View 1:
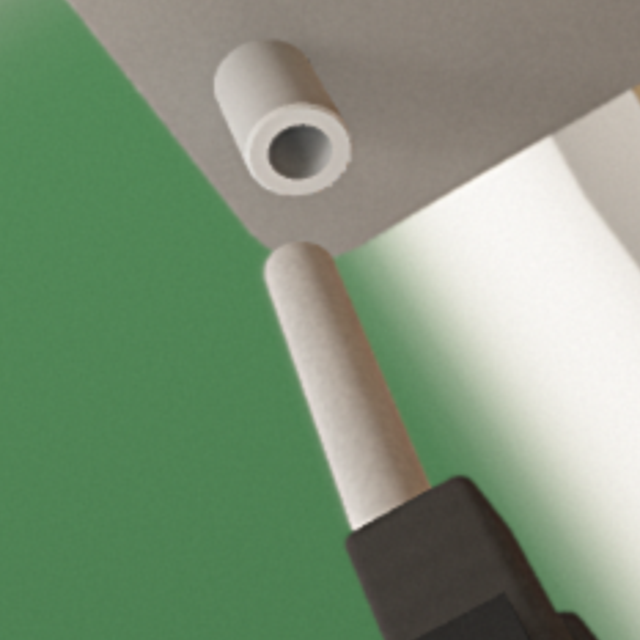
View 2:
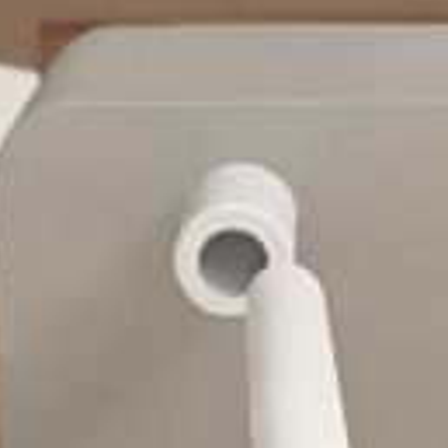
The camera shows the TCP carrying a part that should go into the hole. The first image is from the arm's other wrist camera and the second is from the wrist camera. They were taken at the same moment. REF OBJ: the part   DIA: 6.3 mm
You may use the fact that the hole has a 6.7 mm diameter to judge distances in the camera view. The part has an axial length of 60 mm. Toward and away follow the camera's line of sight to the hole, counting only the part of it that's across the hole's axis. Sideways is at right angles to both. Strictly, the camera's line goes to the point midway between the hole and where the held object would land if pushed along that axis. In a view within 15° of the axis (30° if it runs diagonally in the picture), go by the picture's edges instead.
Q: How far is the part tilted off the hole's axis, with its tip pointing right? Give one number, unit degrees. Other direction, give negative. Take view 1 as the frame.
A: 2
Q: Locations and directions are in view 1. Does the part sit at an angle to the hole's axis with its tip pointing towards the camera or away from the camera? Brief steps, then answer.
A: If it were straight, the part would be seen about 40° from end-on
It's seen about 37° from end-on
Its rear end leans 40 - 37 = 3° towards the camera, so its tip points away from the camera
Answer: away
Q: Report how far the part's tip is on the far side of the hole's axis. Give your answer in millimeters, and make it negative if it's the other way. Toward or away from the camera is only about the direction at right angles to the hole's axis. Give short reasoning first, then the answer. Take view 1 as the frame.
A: View 1: tip at (300, 272), hole at (299, 152)
View 2: tip at (284, 301), hole at (233, 262)
Let g be the gap along the axis, d the offset away from view 1's camera, and s the offset to the right in view 1
s ≈ -5.0 mm
In view 1 it looks 9.2 mm out along the axis: 0.59 g + 0.8 d + 0.02 s = 9.2
In view 2 it looks 4.6 mm across the axis (right is positive): -1.0 d = 4.6
Solving: g = 22.0 mm, d = -4.6 mm
Answer: -4.6
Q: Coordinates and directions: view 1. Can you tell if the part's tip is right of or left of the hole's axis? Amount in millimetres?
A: 5.0 mm left
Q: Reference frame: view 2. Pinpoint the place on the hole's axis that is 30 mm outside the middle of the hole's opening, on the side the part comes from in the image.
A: (213, 389)
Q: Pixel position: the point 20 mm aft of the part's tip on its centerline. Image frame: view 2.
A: (293, 390)
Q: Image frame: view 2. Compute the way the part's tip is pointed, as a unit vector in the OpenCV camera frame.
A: [-0.08, -0.18, 0.98]
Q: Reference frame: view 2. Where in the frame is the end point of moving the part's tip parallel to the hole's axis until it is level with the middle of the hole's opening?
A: (291, 219)
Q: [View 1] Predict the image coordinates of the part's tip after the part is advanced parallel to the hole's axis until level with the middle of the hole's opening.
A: (237, 136)
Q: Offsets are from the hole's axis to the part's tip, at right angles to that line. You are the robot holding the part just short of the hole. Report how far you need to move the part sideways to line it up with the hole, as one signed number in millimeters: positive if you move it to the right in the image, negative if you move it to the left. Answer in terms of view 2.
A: -4.8 mm
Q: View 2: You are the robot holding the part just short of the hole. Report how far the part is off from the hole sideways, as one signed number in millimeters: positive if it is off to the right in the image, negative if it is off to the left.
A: +4.8 mm
